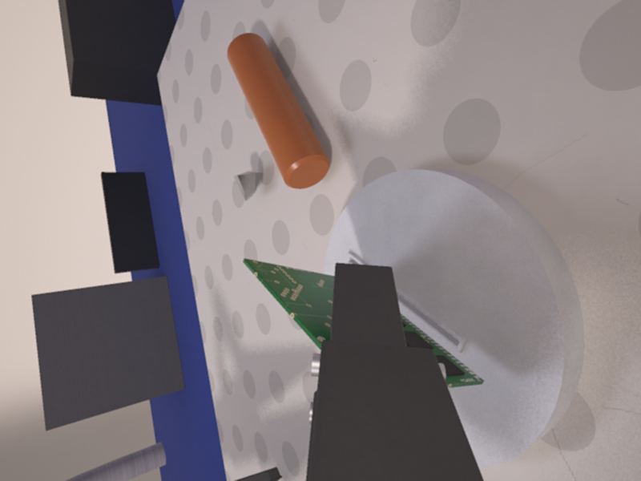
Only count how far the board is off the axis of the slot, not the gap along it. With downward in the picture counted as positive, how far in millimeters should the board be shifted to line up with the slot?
-14 mm

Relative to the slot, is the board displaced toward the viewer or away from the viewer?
Toward the viewer

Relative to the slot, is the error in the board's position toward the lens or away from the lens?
Toward the lens

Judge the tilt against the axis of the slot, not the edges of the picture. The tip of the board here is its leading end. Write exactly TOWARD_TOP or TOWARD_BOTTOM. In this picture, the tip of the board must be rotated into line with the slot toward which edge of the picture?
TOWARD_TOP

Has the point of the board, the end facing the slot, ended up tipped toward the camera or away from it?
Away from it

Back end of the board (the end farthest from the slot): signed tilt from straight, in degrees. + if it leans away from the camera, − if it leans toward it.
-13°
